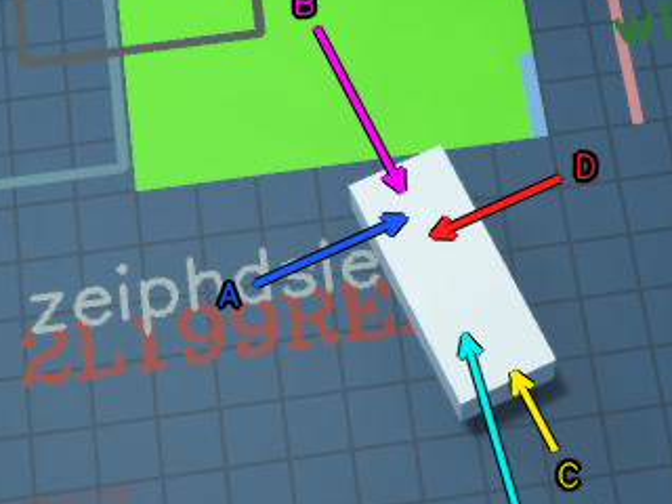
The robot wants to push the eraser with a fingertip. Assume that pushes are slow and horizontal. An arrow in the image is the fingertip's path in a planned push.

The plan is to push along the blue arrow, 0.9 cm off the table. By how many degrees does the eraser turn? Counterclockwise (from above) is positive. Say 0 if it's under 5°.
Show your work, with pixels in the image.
The push goes from (257, 283) to (402, 218).
In the image, it goes mostly right.
The center of mass is at (450, 281).
The push's line passes above the center of mass.
Pushing right, above the center of mass, turns it clockwise.
Answer: -37
